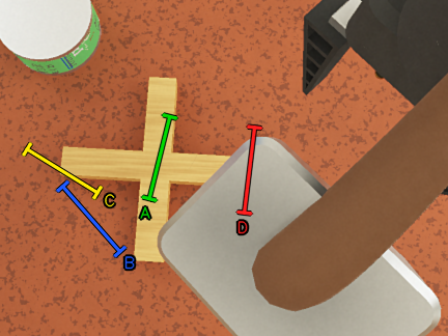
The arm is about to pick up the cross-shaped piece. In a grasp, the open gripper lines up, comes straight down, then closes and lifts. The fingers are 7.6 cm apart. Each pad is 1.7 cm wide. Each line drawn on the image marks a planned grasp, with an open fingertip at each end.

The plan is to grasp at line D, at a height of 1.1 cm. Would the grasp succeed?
Yes.
